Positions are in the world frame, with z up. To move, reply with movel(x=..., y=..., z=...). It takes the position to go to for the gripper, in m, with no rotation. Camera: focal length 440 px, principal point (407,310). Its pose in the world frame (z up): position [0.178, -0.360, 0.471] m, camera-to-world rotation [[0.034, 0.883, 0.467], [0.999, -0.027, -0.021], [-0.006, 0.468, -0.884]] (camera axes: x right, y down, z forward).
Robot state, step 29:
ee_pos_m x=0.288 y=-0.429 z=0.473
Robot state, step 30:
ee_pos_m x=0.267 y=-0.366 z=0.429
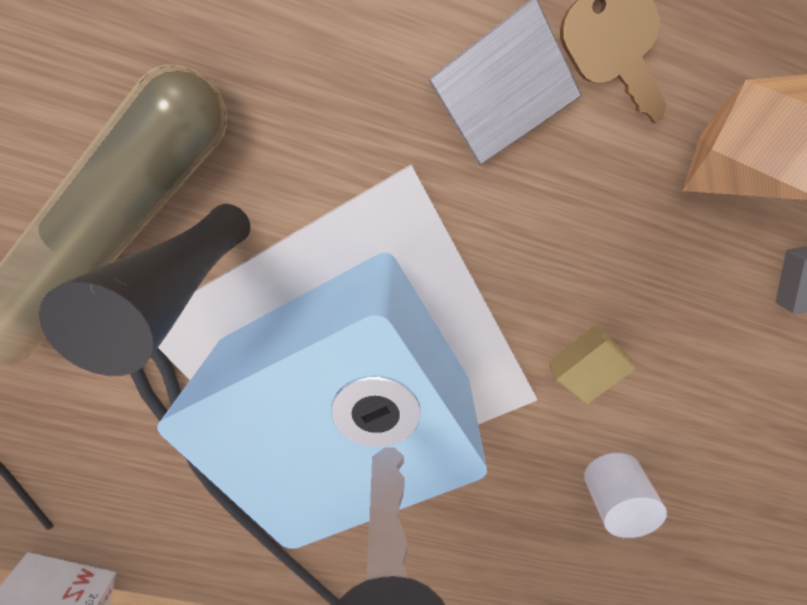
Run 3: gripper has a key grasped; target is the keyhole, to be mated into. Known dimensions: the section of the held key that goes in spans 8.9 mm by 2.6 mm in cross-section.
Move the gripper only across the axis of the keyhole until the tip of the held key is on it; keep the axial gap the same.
movel(x=0.271, y=-0.371, z=0.429)
